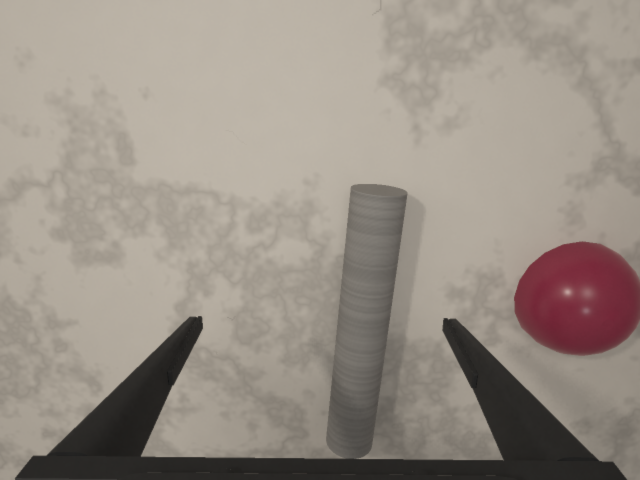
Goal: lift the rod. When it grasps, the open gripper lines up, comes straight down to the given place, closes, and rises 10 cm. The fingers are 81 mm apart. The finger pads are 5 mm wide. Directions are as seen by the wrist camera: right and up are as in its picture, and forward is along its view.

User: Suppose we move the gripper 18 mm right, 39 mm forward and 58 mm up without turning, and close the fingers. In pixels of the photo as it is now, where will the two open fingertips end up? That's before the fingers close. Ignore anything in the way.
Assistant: [269, 168] and [459, 169]

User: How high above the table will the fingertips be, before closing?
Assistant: 9 mm

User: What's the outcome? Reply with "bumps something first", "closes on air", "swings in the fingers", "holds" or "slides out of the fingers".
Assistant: closes on air

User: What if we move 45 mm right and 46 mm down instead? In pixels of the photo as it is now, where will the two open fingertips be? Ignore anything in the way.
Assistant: [336, 456] and [576, 458]

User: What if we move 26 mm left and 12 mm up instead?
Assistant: [126, 287] and [365, 289]

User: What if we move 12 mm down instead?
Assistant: [202, 358] and [442, 360]

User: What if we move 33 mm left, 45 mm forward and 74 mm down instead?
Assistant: [156, 469] and [339, 471]
